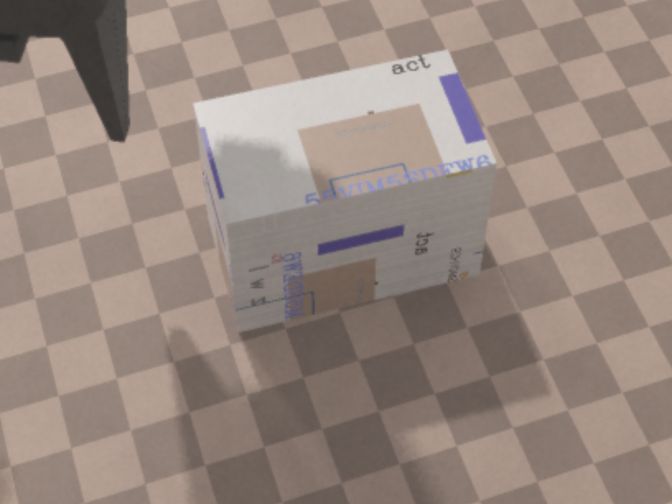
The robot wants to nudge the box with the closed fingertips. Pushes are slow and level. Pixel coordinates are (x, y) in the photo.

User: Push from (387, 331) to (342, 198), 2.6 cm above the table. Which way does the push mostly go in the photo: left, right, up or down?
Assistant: up

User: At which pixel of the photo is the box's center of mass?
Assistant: (342, 192)

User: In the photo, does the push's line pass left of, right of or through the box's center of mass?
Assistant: Through it

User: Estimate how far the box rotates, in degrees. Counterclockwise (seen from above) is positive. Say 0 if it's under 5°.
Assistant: 0
